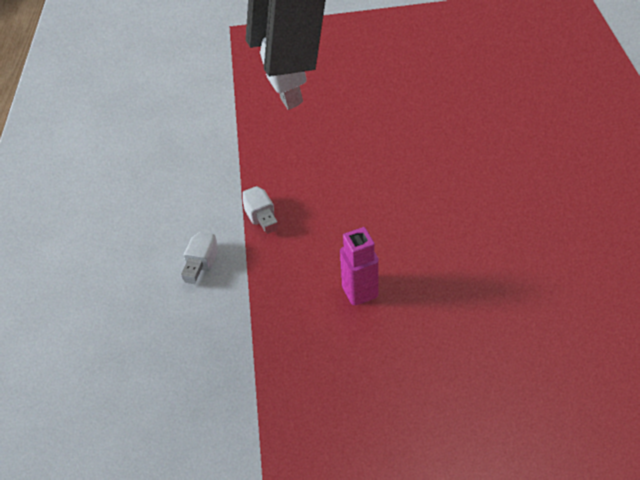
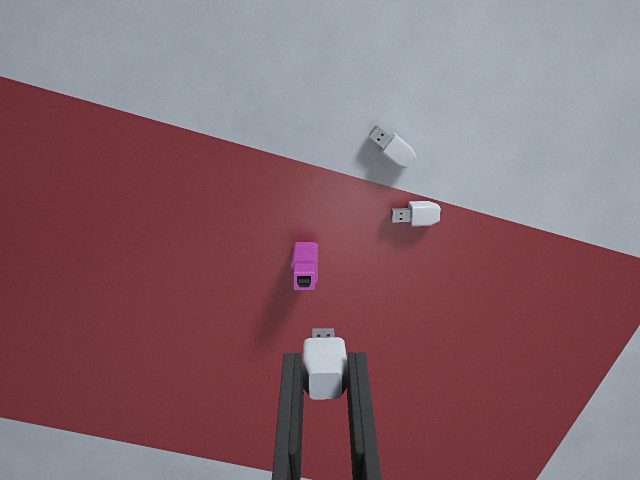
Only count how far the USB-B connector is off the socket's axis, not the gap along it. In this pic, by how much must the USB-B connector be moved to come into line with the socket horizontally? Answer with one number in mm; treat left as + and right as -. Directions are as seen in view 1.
-25.3 mm
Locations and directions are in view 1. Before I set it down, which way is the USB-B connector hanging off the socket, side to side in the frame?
Left
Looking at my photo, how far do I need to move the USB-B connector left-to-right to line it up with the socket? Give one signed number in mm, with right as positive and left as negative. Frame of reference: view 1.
+25.3 mm
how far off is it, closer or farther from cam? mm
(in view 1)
farther, 1.6 mm
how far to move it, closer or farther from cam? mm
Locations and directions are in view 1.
closer, 1.6 mm
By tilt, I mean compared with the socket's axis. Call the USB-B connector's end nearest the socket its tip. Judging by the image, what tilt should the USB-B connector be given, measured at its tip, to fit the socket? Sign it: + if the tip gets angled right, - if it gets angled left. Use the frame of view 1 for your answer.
-6°
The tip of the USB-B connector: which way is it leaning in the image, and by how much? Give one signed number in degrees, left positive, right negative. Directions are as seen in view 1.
-6°
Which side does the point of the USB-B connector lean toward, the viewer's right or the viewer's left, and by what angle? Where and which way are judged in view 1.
The viewer's right, 6°
